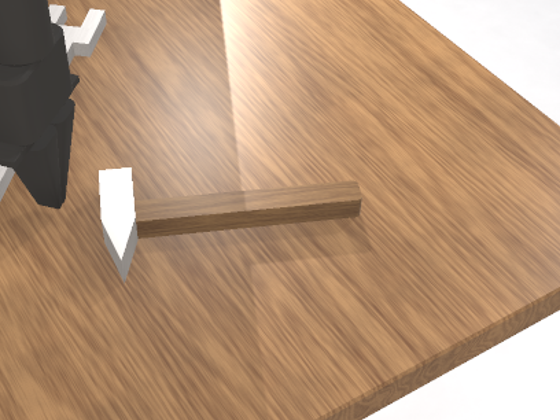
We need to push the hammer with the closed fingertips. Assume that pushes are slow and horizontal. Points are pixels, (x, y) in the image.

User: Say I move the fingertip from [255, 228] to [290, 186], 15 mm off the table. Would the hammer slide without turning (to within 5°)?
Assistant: No
